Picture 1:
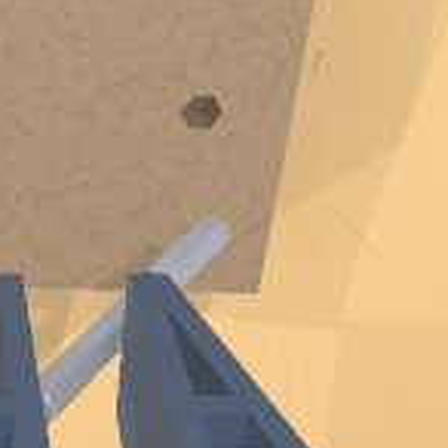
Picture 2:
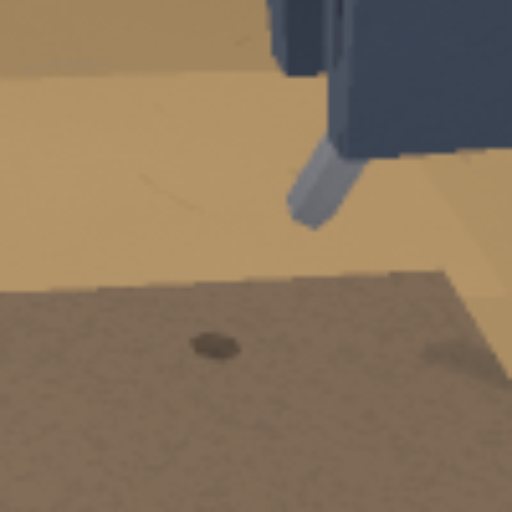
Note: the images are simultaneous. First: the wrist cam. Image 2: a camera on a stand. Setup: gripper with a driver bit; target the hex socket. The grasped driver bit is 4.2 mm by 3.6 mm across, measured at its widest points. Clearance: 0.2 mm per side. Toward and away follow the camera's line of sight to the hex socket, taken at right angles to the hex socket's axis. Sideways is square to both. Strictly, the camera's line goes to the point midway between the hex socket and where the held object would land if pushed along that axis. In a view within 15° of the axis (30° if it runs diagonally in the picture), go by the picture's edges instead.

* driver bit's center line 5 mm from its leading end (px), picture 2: (324, 183)
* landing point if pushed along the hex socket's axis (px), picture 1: (194, 170)
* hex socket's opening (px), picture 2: (215, 346)
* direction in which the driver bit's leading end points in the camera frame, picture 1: [0.56, -0.47, 0.68]

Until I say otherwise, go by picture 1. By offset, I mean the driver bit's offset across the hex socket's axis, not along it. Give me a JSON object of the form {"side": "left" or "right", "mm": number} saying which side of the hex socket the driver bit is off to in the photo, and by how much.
{"side": "left", "mm": 2.7}

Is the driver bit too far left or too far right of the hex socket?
left
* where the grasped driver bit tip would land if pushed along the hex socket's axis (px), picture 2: (296, 340)
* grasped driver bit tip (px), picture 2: (308, 208)
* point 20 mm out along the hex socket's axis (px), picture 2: (233, 139)
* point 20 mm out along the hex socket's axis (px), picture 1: (234, 207)

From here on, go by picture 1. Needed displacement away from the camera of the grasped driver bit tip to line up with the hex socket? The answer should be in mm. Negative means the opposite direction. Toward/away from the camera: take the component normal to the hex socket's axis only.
-6.5

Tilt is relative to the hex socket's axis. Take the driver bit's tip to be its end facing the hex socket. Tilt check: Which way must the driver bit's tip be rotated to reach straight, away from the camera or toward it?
The tip must be rotated 14.7° toward the camera.

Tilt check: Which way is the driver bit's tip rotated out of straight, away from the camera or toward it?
The tip is rotated 14.7° away from the camera.
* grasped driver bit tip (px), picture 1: (213, 231)
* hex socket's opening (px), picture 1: (201, 112)
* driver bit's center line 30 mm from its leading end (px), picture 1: (71, 372)
